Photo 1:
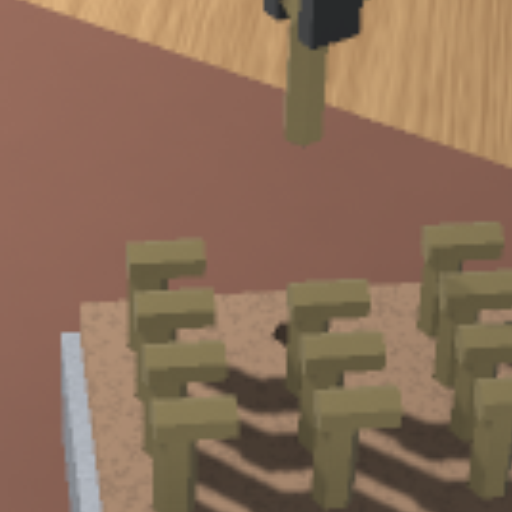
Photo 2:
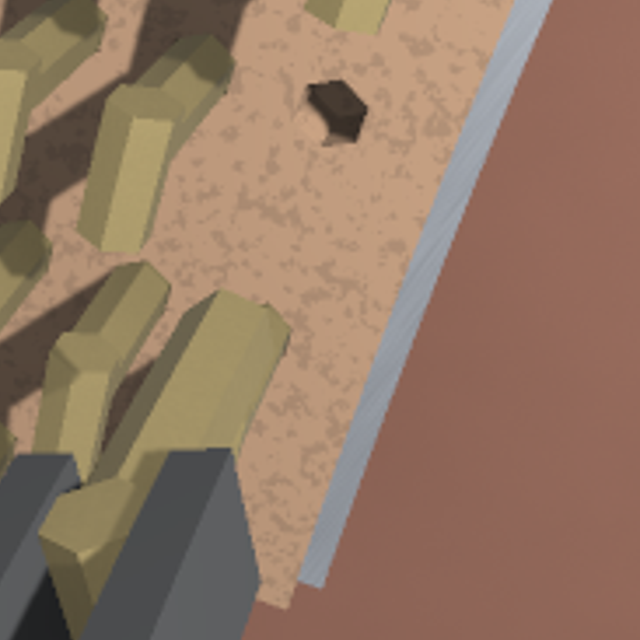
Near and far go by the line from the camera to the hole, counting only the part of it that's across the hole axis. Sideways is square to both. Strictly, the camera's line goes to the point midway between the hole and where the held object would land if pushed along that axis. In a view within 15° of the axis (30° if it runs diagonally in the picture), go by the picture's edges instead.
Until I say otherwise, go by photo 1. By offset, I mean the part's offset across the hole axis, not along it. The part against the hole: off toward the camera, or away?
away

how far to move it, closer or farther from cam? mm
closer, 2.2 mm
